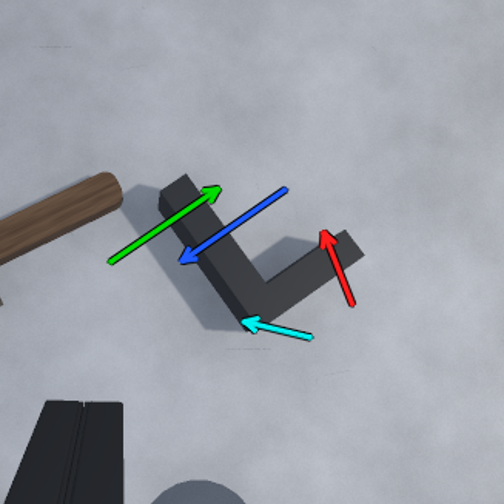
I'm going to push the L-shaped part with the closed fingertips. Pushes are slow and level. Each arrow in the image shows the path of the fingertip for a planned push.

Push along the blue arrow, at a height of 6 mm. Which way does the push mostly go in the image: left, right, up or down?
left

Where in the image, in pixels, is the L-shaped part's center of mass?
(249, 262)

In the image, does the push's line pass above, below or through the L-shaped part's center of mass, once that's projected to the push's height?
Above it

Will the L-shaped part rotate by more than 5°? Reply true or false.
true
